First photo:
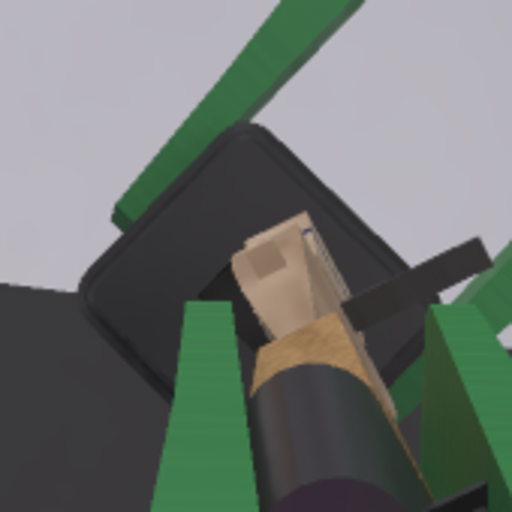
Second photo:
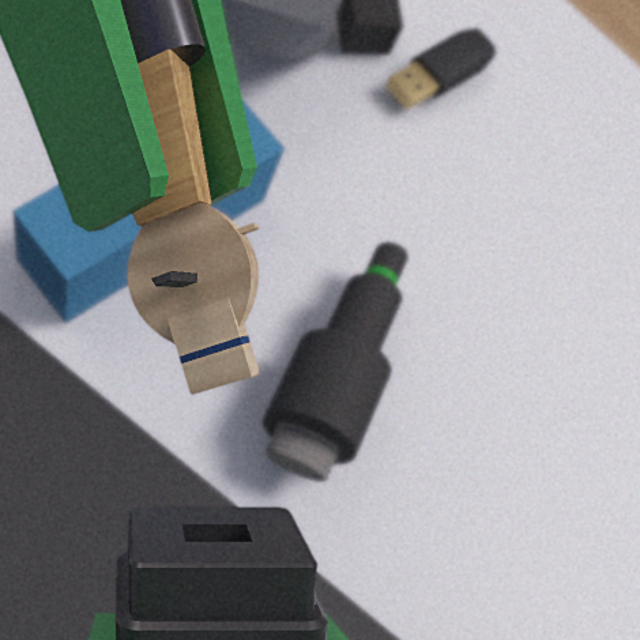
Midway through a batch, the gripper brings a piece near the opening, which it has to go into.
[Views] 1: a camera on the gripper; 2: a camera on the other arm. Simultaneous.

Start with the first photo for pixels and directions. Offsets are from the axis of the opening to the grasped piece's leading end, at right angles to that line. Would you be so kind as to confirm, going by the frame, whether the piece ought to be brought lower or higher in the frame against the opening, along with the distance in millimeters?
Lower, 2.7 mm
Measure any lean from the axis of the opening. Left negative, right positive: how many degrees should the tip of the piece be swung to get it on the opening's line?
3.5°
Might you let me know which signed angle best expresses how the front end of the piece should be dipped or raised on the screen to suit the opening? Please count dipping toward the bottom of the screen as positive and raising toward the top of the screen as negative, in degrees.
+21.2°
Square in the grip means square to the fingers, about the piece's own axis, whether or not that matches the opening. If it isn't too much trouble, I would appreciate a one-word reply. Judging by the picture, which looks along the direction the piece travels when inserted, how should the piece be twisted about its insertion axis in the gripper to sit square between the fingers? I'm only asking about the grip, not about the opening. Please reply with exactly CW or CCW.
CW
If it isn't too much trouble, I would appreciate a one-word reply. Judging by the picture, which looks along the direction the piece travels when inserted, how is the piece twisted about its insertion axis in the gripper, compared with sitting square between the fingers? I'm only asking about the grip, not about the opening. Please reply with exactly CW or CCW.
CCW
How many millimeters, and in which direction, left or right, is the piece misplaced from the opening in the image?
2.8 mm, right
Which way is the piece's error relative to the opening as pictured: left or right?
Right
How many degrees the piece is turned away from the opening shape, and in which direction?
18.3° clockwise
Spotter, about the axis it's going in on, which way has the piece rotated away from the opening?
Clockwise
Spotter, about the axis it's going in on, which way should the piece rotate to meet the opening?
Counterclockwise
